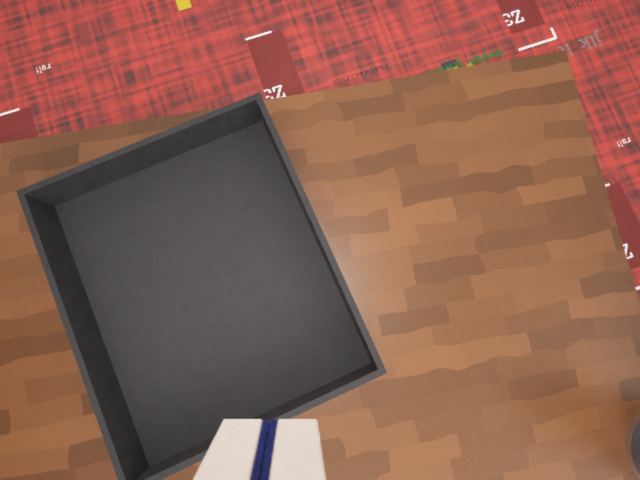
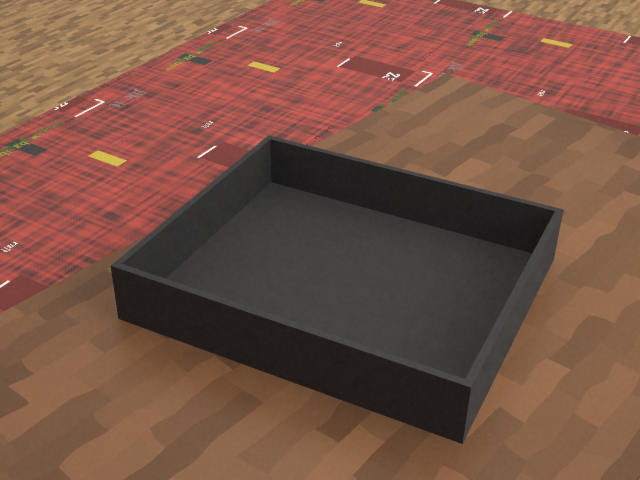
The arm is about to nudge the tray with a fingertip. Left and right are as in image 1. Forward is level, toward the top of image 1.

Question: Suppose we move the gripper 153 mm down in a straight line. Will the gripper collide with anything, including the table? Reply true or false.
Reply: false
